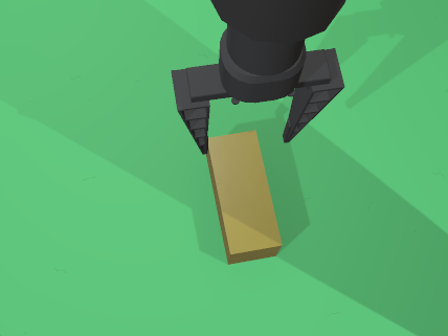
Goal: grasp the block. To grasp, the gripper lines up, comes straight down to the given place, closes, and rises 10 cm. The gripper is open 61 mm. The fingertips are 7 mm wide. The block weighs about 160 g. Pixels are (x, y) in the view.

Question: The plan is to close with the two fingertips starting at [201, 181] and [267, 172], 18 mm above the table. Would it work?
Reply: Yes
